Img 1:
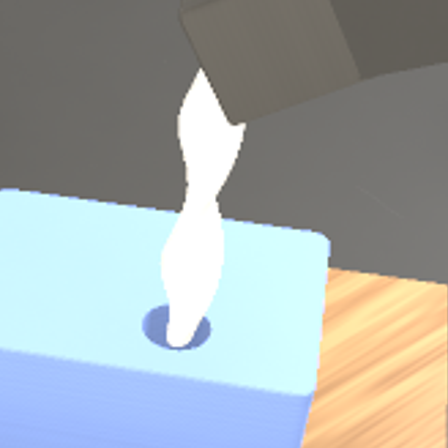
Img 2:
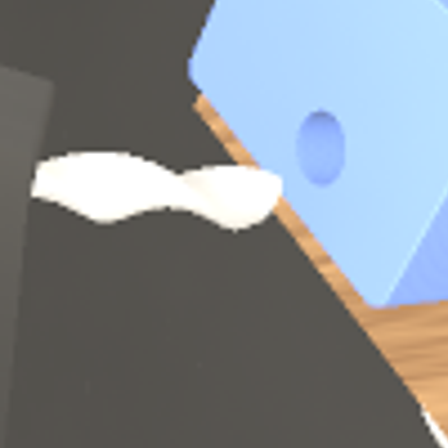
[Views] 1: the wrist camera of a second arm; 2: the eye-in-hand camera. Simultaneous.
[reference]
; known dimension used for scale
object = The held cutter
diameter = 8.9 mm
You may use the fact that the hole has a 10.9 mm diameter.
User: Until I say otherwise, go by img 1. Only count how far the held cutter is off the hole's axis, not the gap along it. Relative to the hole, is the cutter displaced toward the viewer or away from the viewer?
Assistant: Toward the viewer
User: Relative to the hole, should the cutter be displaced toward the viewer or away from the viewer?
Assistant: Away from the viewer
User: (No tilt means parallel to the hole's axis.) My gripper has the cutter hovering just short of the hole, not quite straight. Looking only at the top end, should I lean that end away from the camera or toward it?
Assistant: Toward the camera.
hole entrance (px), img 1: (176, 326)
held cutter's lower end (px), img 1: (181, 330)
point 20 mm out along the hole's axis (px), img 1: (190, 225)
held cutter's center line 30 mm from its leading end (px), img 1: (207, 152)
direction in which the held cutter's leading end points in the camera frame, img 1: [-0.03, 0.75, 0.66]
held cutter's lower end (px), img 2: (265, 200)
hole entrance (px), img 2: (320, 148)
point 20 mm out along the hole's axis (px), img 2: (208, 148)
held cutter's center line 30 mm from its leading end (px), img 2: (92, 185)
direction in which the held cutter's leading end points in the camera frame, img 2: [0.78, 0.18, 0.60]
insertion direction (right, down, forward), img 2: [0.82, 0.09, 0.57]
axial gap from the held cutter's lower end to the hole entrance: 7 mm
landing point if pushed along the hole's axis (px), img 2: (301, 198)
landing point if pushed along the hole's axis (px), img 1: (176, 364)
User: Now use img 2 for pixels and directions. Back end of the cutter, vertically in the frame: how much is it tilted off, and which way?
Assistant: 5°, up
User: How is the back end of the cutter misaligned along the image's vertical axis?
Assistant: Tilted up
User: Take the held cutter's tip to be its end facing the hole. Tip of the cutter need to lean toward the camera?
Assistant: Yes
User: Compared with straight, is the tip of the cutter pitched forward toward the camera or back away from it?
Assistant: The tip is pitched back away from the camera.
